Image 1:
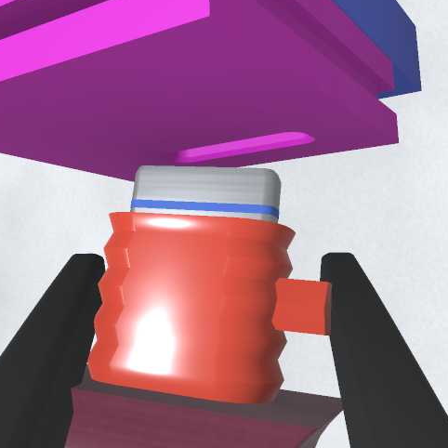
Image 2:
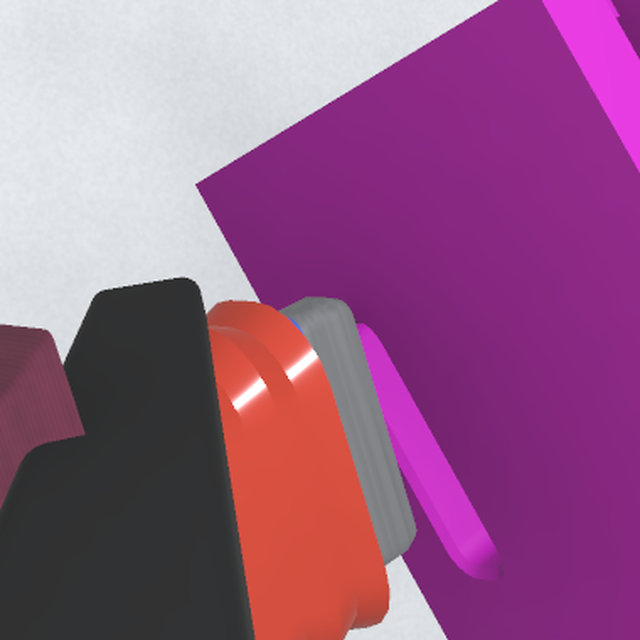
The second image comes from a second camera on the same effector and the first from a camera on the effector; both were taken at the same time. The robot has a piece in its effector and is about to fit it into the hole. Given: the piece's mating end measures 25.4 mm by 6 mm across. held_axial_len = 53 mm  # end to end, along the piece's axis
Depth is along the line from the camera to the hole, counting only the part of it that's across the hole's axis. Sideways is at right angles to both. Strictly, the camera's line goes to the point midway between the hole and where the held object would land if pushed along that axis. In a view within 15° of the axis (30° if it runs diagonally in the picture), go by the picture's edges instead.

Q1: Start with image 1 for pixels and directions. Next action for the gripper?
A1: Swing the piece's tail end 7.3° right, pivoting on its leading end. Roll it 13.7° counterclockwise, as seen from its tail end. Move the piece 4 mm right and 3 mm toward the camera. Then push it straight in.
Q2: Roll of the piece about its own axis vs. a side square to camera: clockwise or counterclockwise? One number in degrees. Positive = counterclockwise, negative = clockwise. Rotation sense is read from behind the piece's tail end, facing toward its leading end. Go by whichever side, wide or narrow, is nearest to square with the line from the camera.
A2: 21.7
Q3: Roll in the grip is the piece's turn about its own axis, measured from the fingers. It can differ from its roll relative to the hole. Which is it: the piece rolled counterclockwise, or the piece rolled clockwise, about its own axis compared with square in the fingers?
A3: Counterclockwise
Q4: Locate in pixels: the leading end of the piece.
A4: (207, 171)
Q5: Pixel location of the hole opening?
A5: (233, 148)
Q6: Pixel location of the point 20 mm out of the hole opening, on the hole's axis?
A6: (236, 270)
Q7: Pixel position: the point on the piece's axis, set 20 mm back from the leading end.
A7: (193, 289)
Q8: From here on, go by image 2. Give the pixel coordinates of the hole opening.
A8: (415, 450)
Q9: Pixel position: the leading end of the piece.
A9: (364, 418)
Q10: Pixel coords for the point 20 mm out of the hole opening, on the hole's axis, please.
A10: (254, 572)
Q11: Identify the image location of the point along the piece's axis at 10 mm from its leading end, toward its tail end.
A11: (285, 466)
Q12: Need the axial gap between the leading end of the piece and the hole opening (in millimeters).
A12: 3 mm
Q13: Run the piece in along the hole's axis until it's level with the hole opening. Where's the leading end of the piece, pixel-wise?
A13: (388, 401)
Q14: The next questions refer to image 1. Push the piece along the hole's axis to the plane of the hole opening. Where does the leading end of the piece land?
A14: (207, 153)
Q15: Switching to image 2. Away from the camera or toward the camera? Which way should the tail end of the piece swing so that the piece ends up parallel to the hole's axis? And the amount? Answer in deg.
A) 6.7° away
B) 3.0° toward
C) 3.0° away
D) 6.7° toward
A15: A
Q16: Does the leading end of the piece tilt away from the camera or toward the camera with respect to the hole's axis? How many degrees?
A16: Away, 6.7°
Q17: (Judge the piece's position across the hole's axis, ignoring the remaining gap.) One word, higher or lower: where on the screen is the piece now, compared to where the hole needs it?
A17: higher
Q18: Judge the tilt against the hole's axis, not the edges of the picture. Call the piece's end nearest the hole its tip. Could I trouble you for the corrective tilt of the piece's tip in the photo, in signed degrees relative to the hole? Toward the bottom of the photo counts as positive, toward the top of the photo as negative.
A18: -3.5°
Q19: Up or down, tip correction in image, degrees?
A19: Up 3.5°
